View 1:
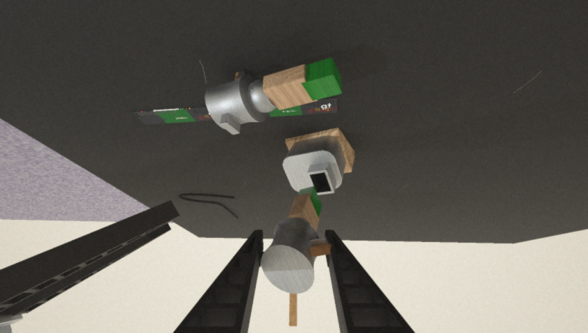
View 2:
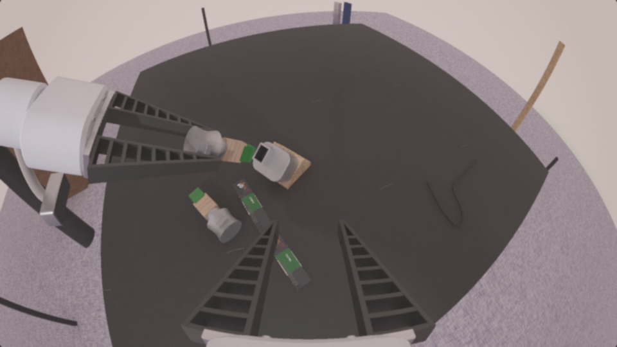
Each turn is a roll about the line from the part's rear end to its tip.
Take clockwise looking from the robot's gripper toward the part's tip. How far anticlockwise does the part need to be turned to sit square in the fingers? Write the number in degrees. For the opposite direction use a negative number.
-23
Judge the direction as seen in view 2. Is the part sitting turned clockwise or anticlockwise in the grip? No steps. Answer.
Anticlockwise
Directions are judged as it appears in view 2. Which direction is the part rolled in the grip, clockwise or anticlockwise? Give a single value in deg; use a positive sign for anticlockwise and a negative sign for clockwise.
23
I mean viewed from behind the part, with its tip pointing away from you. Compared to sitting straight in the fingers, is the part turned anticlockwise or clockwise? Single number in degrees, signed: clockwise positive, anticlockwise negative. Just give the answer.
-23
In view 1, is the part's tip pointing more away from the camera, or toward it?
Away
